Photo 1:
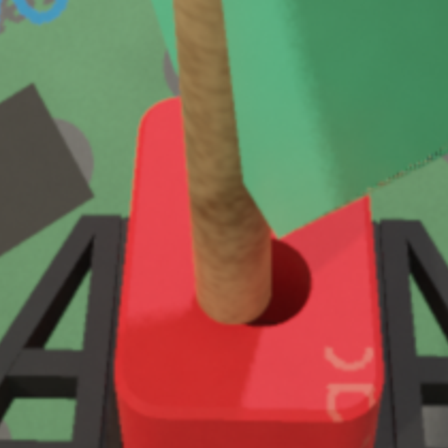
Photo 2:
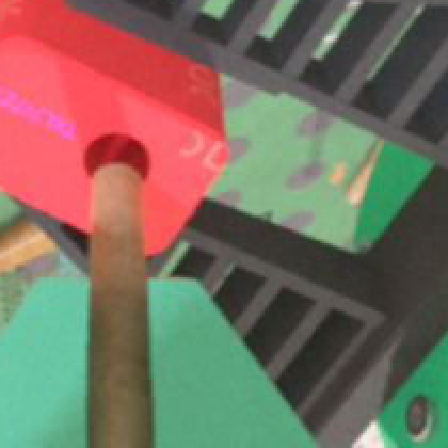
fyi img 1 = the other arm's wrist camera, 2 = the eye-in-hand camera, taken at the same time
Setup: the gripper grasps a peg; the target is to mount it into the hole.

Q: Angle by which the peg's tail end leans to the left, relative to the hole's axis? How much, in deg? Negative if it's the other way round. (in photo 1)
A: +1
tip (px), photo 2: x=116, y=184
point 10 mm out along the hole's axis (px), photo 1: x=263, y=201
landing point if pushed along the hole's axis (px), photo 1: x=233, y=293
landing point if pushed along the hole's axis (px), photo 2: x=117, y=180
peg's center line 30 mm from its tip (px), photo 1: x=223, y=25
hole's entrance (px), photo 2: x=117, y=162
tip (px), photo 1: x=233, y=288
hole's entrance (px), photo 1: x=261, y=280
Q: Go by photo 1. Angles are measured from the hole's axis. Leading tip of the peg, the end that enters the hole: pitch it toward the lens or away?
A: Toward the lens
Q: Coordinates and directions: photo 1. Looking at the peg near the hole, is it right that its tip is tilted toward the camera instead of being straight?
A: No
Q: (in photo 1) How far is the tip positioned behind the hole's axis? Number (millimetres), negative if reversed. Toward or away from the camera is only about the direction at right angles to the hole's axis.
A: -1.1
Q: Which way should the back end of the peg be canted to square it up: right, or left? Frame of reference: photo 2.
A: It should be canted left.
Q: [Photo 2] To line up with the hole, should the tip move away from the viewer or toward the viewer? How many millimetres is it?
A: toward, 2.4 mm
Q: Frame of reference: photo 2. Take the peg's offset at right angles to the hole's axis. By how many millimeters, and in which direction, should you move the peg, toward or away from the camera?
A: 2.4 mm toward the camera
